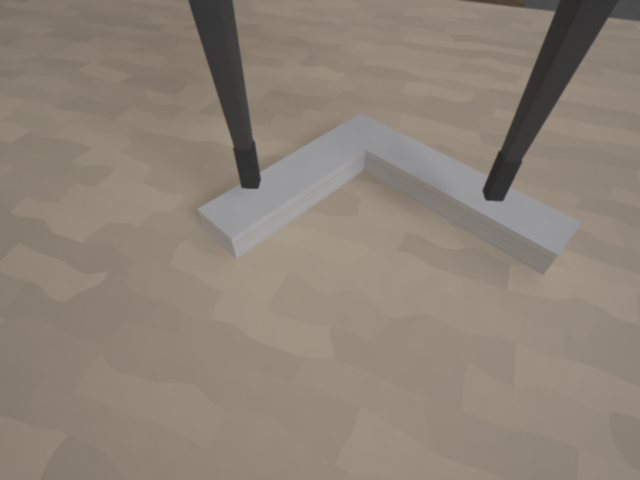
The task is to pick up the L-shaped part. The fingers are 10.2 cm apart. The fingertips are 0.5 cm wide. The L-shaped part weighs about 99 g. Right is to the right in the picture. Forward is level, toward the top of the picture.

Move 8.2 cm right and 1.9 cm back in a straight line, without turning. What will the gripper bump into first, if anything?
Nothing
